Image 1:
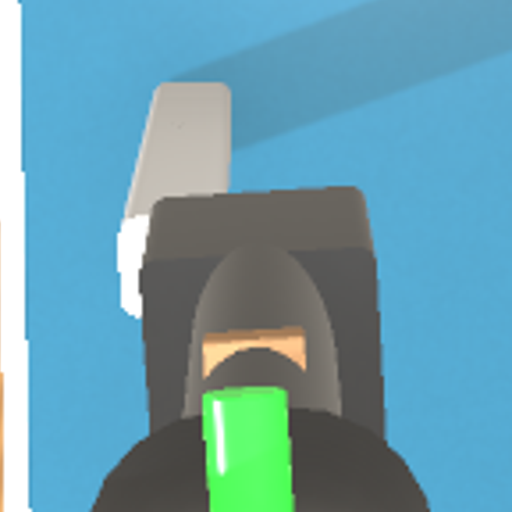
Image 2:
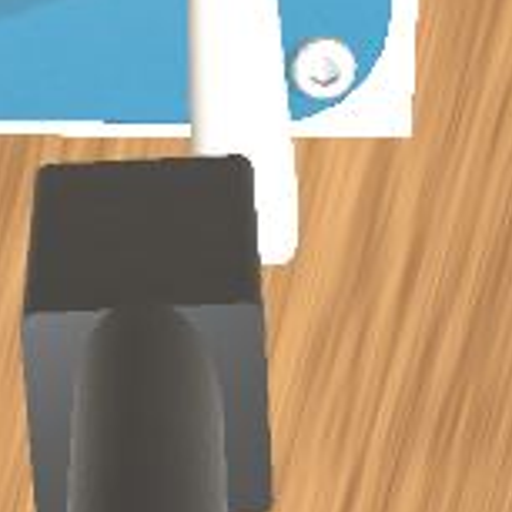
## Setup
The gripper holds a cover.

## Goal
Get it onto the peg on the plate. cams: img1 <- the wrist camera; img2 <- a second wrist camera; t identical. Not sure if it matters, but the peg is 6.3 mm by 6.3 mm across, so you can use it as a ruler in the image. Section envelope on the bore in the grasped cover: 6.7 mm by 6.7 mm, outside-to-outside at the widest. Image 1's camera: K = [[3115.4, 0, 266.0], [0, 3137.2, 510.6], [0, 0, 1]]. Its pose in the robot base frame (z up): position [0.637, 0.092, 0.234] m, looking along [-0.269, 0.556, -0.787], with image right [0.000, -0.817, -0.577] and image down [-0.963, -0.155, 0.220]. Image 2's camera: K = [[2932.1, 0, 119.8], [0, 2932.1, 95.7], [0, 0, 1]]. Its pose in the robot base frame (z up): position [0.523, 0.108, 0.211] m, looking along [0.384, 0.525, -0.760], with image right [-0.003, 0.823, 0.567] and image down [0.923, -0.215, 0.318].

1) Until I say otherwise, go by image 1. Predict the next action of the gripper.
Roll the cover 4 degrees clockwise, as seen from its tail end. Shift the cover 5.8 mm left and 0.5 mm up in the image. Then slide it straight on.
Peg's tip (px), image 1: [169, 271]
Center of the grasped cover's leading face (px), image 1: [264, 296]
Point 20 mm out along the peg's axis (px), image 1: [158, 342]
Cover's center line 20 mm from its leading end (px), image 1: [264, 372]
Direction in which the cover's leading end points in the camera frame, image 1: [0.00, -0.27, 0.96]
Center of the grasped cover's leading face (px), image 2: [149, 256]
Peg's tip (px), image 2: [245, 227]
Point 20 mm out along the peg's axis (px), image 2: [255, 383]
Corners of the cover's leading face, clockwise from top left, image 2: [33, 162], [252, 151], [262, 347], [48, 357]
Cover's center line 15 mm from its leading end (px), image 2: [148, 376]
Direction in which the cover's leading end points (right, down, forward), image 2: [0.01, -0.38, 0.92]
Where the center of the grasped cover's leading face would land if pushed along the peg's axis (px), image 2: [149, 218]
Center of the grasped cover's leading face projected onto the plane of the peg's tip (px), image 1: [264, 279]
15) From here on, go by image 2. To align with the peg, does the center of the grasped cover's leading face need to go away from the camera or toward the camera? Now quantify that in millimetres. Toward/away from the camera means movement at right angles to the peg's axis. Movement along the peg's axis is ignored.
0.7 mm away
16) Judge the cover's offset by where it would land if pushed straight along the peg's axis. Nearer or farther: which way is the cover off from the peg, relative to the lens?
Nearer
